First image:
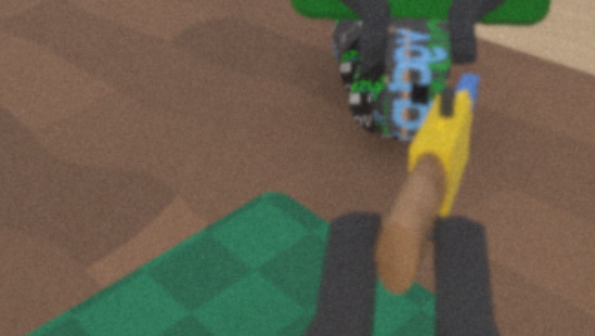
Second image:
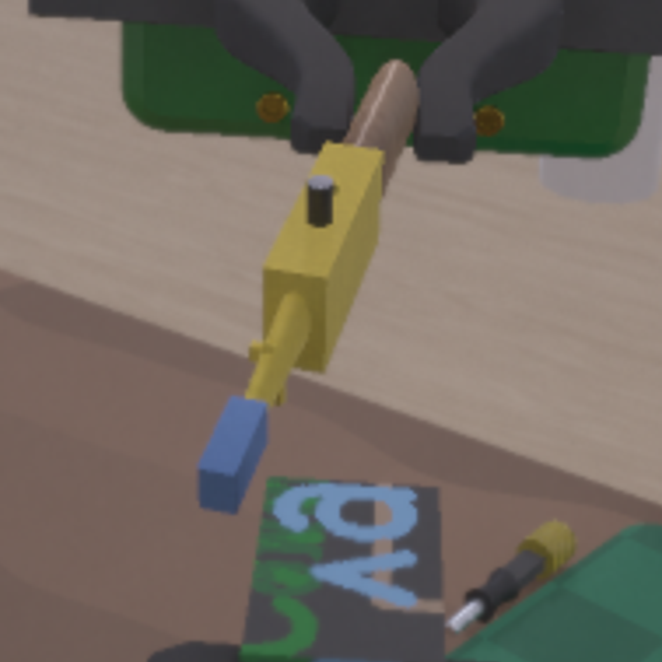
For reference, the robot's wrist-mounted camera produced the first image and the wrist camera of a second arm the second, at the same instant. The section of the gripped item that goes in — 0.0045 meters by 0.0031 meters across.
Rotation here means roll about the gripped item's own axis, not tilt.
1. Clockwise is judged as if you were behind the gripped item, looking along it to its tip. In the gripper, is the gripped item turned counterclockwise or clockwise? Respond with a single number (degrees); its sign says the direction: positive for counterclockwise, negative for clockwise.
-1
